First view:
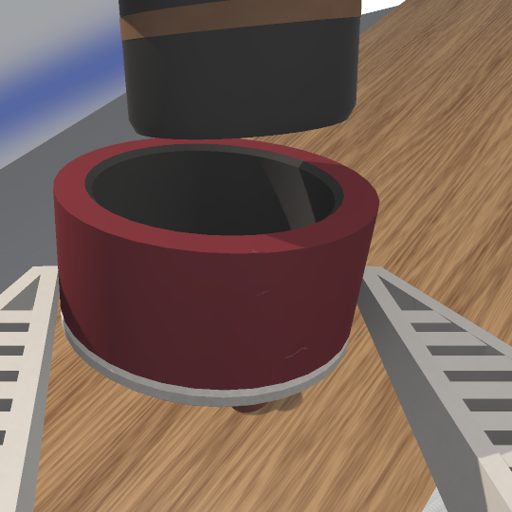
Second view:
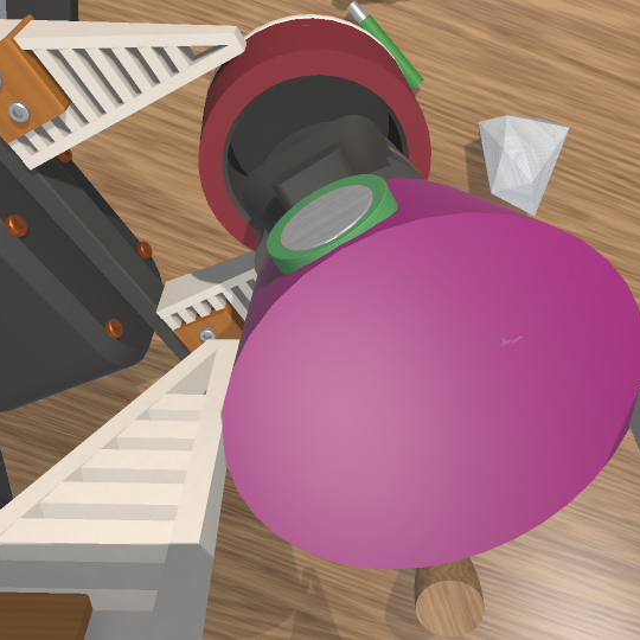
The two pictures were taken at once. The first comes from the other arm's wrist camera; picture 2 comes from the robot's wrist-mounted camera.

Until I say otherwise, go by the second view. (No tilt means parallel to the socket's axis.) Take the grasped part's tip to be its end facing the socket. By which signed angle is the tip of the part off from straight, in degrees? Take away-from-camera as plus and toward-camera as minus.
+7.4°

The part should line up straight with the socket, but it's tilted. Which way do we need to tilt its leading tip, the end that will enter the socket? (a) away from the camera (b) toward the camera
b

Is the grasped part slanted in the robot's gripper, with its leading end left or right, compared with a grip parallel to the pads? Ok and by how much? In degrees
Left, 9.8 degrees

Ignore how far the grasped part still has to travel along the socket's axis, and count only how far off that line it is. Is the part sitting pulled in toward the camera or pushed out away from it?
Pushed out away from the camera, 3 mm.

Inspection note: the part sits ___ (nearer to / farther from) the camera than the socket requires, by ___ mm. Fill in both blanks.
Farther from, 3 mm

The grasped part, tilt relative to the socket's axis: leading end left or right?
Left

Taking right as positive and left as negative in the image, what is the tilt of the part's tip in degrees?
-5.8°
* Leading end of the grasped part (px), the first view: (238, 121)
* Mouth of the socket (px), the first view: (210, 180)
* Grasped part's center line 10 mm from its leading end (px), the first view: (236, 48)
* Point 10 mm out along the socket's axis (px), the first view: (215, 114)
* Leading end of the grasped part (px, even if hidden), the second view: (332, 199)
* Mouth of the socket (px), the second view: (316, 168)
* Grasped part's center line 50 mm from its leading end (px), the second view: (396, 328)
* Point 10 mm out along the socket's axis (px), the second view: (320, 191)
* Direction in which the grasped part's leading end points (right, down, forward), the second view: [-0.16, -0.49, 0.85]
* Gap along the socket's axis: 9 mm
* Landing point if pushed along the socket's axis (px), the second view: (328, 179)
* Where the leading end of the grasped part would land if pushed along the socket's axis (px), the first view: (232, 178)
